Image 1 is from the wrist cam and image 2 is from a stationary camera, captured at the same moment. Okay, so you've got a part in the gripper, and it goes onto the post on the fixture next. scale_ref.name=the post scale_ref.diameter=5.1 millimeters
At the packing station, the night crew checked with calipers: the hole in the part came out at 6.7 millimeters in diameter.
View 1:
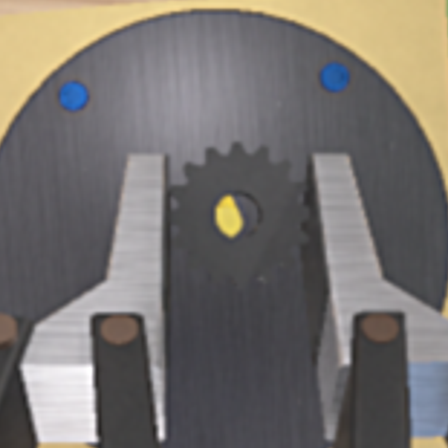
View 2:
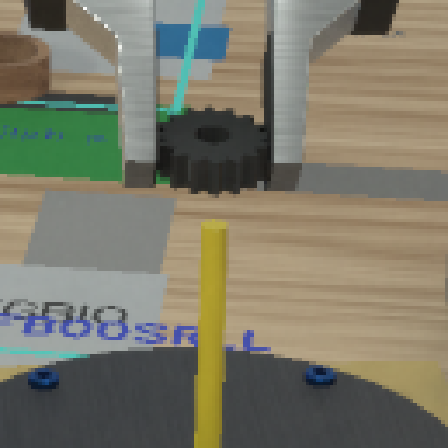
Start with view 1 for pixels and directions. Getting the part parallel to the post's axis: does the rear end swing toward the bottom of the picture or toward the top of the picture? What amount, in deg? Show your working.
Leading end at (236, 216)
10 mm back along its center line: (240, 214)
If it were straight, that would be at (240, 223)
The difference has a component of 9.5 px toward the top of the picture
At about 6.82 px/mm, that's 9.5 / 6.82 = 1.4 mm
Its rear end leans asin(1.4 / 10) = 8° that way, so its leading end points toward the bottom of the picture
So: 8° down
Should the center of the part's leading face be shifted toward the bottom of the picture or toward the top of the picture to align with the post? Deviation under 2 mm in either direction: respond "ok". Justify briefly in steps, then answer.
Leading end at (236, 216), post at (226, 222)
Gap along the axis ≈ 13.0 mm
Pushed straight on, it lands at (233, 207)
Its miss has a component of 14.9 px toward the top of the picture
Scale that way ≈ 5.89 px/mm
Offset = 14.9 / 5.89 = 2.5 mm
So: down
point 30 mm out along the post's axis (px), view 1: (234, 247)
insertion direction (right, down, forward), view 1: [-0.03, -0.13, 0.99]
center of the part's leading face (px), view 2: (211, 167)
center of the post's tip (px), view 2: (214, 224)
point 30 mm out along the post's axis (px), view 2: (219, 79)
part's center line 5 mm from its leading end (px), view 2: (212, 144)
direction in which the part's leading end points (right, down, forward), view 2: [0.01, 0.89, 0.45]
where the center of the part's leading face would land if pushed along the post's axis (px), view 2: (209, 230)
